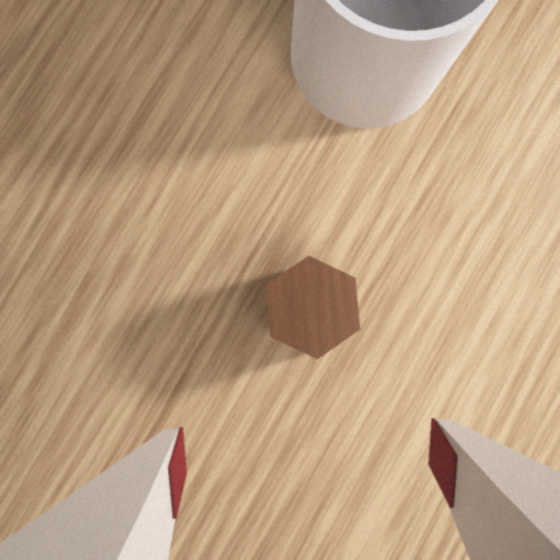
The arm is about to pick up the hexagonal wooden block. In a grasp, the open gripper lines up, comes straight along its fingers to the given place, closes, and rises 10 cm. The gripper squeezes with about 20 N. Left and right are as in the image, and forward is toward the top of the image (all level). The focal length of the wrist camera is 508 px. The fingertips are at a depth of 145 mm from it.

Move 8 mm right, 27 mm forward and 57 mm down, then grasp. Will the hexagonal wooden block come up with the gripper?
No

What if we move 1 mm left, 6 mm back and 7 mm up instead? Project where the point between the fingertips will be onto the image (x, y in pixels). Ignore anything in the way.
(306, 473)

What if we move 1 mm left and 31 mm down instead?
(299, 423)

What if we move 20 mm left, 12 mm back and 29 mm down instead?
(242, 460)

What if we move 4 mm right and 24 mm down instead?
(313, 427)

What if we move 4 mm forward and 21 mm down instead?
(303, 416)
